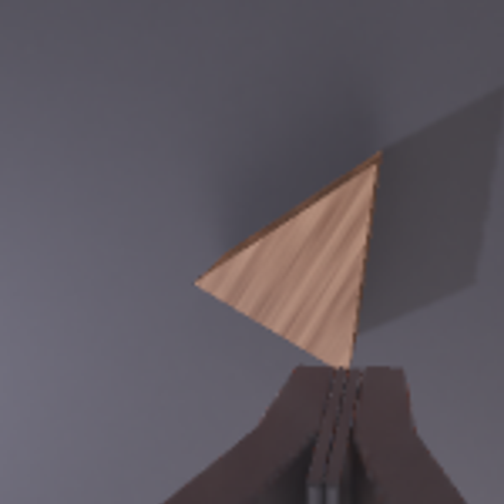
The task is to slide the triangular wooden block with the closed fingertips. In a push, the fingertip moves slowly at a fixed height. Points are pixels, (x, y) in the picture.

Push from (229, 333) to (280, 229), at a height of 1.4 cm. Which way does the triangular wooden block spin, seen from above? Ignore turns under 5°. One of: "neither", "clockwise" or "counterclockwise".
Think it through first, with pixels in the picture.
In the picture, it goes mostly up.
The center of mass is at (313, 261).
The push's line passes left of the center of mass.
Pushing up, left of the center of mass, turns it clockwise.
Answer: clockwise
